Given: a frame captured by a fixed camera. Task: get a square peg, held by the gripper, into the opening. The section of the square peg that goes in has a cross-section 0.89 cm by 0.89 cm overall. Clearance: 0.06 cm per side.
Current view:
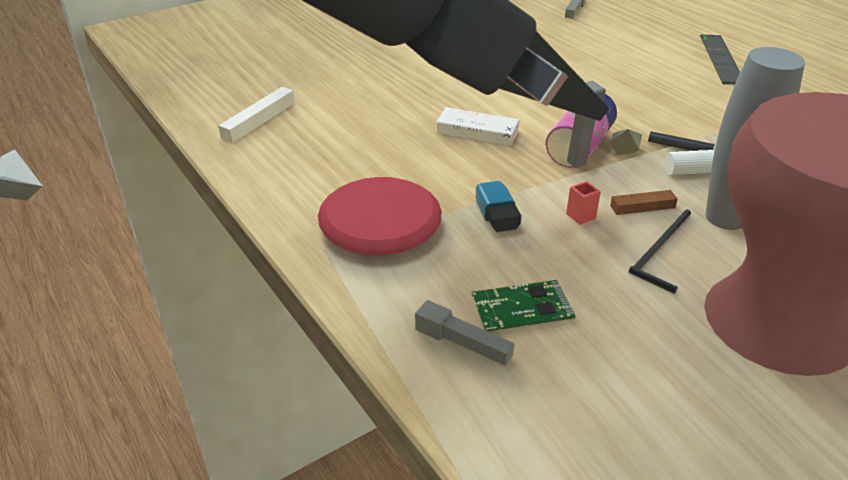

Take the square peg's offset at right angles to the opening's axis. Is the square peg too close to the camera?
No.
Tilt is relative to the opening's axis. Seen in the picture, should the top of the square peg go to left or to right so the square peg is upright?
left
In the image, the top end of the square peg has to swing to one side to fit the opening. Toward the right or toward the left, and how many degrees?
Toward the left, 2°
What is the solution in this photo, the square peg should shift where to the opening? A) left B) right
B
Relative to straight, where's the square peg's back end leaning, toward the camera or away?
It's leaning toward the camera.
